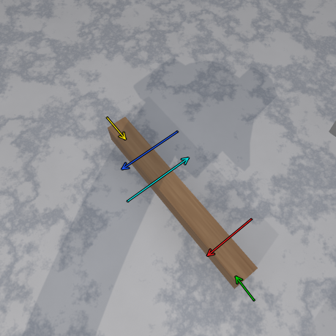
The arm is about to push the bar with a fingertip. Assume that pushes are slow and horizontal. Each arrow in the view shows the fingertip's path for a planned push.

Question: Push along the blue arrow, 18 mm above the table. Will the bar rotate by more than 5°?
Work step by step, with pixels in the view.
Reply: The push goes from (177, 131) to (122, 168).
In the view, it goes mostly left.
The center of mass is at (175, 195).
The push's line passes above the center of mass.
Pushing left, above the center of mass, turns it counterclockwise.
Answer: Yes.
